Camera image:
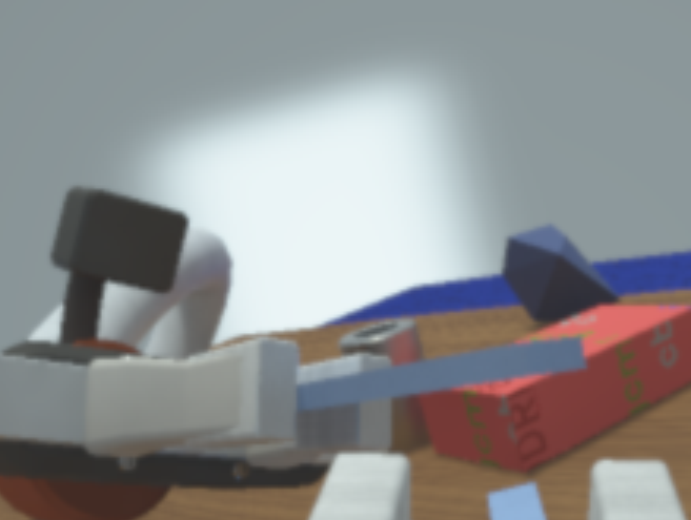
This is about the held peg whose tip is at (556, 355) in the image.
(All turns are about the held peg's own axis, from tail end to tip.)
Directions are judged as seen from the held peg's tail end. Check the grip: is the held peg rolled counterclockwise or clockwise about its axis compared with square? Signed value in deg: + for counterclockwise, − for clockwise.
-12
